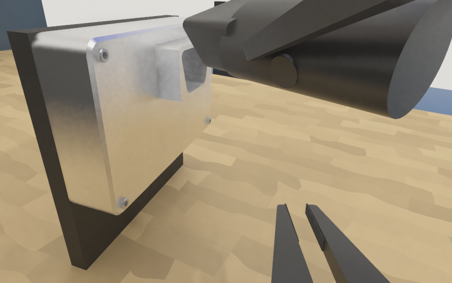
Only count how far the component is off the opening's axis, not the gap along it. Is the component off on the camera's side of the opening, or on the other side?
the camera's side
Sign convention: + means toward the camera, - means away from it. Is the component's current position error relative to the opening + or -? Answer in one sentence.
The error is +.
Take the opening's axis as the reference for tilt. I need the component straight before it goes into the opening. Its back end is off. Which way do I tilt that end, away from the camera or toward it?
Away from the camera.
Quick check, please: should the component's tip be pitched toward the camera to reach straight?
Yes
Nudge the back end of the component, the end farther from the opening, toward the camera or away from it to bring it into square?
Away from it
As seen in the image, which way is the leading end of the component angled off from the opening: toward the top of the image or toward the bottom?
top
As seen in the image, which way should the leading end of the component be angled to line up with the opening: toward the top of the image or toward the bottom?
bottom
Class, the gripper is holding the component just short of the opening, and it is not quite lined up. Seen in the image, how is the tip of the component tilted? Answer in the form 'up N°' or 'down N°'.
up 3.4°
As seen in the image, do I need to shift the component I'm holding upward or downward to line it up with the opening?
downward
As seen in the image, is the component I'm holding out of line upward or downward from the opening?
upward
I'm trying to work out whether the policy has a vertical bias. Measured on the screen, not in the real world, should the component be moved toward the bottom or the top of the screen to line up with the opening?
Bottom
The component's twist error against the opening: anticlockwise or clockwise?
The twist error is anticlockwise.
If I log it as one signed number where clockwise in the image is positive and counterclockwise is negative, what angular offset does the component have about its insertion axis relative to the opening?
-15.3°
